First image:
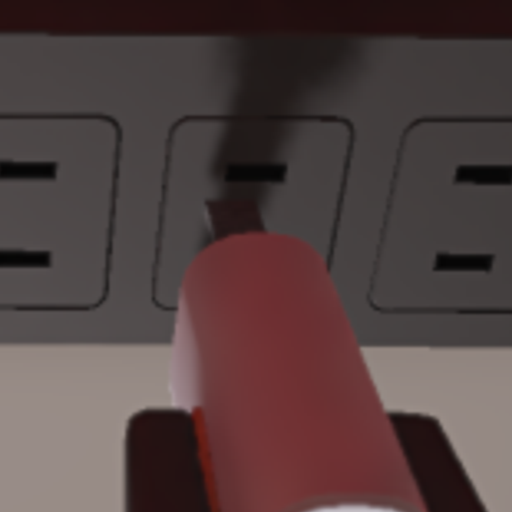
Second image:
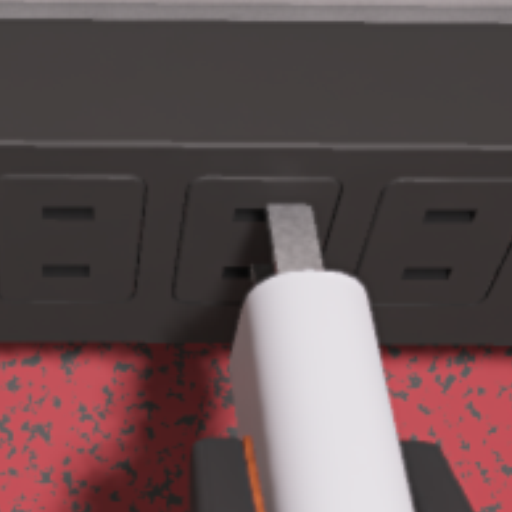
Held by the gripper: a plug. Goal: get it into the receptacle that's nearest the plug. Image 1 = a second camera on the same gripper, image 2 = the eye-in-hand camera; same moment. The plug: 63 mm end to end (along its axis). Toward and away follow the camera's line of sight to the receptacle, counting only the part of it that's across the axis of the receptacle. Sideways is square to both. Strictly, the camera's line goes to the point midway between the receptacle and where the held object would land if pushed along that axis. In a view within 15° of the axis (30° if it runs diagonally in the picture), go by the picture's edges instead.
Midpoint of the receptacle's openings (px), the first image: (249, 217)
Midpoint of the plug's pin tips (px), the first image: (221, 247)
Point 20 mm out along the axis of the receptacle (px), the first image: (280, 305)
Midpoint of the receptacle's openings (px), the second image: (252, 244)
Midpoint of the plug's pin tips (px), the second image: (279, 237)
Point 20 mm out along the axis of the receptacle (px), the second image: (267, 347)
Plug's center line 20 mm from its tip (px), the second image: (297, 342)
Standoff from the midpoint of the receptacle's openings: 2 mm
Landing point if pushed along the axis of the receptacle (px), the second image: (278, 229)
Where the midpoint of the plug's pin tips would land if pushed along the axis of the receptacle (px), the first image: (219, 240)

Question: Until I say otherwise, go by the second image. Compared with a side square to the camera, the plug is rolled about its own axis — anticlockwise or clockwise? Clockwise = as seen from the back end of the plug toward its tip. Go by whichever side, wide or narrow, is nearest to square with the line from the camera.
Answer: Clockwise

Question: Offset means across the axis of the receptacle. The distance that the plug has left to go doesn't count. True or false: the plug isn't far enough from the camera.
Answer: True
